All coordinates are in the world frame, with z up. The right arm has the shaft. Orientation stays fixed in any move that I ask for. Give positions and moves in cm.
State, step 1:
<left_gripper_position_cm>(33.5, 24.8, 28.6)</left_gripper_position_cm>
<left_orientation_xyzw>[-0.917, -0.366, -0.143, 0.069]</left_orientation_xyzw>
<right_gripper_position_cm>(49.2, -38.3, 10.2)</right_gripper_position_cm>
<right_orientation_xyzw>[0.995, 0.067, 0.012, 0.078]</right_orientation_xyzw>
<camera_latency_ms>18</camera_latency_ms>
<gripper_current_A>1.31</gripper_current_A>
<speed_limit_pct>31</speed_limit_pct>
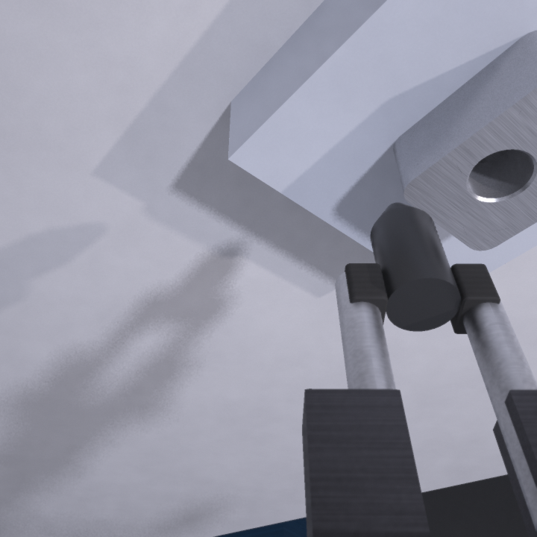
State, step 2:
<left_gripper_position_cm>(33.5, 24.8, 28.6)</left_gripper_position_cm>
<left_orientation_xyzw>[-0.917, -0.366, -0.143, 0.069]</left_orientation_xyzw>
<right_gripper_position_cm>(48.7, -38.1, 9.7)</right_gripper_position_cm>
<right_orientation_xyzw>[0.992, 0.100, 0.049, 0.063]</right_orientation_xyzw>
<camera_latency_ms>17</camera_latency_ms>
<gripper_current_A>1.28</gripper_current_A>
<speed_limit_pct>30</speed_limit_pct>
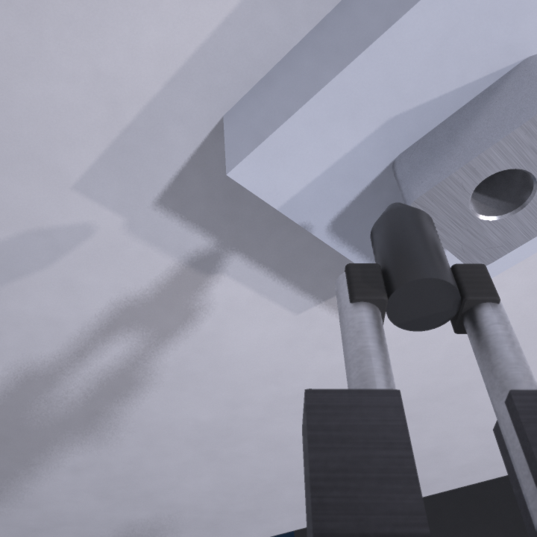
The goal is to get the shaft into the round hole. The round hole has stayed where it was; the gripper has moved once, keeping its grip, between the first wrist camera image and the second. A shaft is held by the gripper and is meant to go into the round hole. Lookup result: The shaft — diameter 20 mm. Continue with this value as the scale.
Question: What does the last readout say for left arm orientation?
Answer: [-0.917, -0.366, -0.143, 0.069]
